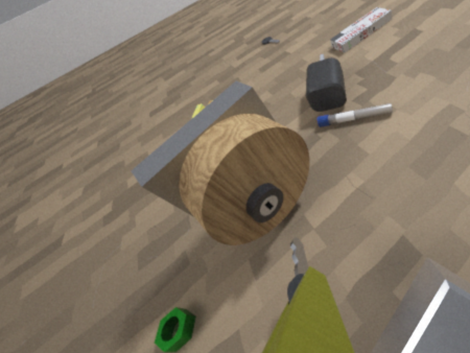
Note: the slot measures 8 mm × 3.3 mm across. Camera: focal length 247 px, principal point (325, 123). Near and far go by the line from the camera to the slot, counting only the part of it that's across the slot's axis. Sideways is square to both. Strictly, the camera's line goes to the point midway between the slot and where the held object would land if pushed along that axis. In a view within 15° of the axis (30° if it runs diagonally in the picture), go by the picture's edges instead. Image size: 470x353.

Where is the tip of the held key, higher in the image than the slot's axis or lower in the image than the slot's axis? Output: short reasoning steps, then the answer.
Tip at (295, 239), slot at (269, 205)
Gap along the axis ≈ 28.3 mm
Pushed straight in, it lands at (264, 212)
Its miss has a component of 8.5 px down in the image
Scale that way ≈ 1.75 px/mm
Offset = 8.5 / 1.75 = 4.9 mm
So: Lower

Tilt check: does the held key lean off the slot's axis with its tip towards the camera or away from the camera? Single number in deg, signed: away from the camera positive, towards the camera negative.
+18

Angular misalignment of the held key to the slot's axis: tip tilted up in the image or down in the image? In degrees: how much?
Up, 28 degrees

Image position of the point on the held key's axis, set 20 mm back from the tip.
(302, 273)

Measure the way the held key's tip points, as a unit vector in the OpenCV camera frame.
[-0.26, -0.41, 0.87]

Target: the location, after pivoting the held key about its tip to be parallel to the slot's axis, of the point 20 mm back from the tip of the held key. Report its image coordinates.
(322, 262)

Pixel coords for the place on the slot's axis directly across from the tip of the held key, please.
(300, 230)
